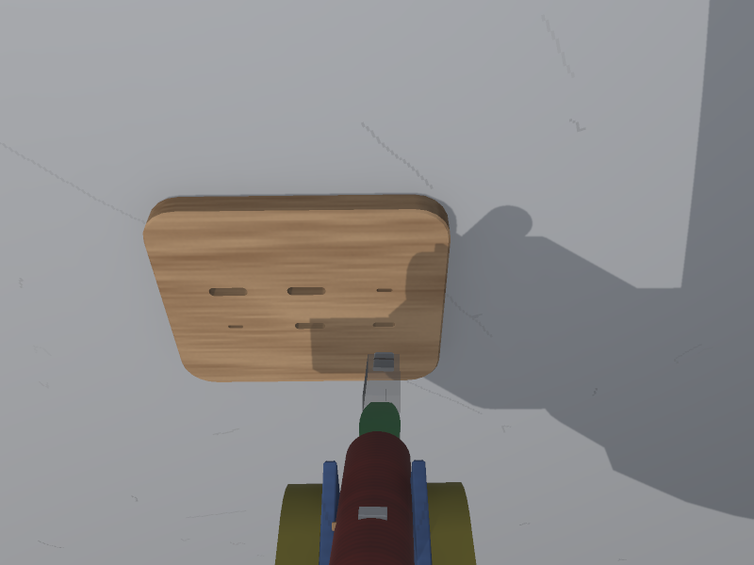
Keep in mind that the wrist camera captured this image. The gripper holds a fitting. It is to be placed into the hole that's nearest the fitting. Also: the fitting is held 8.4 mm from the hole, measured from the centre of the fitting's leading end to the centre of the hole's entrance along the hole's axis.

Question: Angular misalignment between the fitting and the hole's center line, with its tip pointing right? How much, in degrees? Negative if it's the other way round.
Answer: 2
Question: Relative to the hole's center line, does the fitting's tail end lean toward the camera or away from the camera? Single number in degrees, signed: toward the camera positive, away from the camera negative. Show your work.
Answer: If it were straight, the fitting would be seen about 49° from end-on
It's seen about 20° from end-on
Its tail end leans 49 - 20 = 29° toward the camera, so its tip points away from the camera
Answer: 29
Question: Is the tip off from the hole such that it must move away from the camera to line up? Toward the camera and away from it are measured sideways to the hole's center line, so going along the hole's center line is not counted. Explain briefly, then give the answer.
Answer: Tip at [384, 353], hole at [384, 325]
Gap along the axis ≈ 8.4 mm
Pushed straight in, it lands at [383, 321]
Its miss has a component of 3.5 px toward the camera
Scale that way ≈ 3.42 px/mm
Offset = 3.5 / 3.42 = 1.0 mm
Answer: yes
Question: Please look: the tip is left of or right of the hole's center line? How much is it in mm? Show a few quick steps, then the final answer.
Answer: Tip at [384, 353], hole at [384, 325]
Gap along the axis ≈ 8.4 mm
Pushed straight in, it lands at [383, 321]
Its miss has a component of 0.7 px left
Scale that way ≈ 4.98 px/mm
Offset = 0.7 / 4.98 = 0.1 mm
Answer: left, 0.1 mm
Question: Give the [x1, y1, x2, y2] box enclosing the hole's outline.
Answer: [373, 322, 394, 327]
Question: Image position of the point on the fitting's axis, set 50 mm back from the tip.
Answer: [375, 499]
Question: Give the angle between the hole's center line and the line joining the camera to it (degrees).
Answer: 47°
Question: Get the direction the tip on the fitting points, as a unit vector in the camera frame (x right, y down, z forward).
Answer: [0.04, -0.23, 0.97]
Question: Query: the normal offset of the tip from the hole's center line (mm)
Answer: 1.0 mm
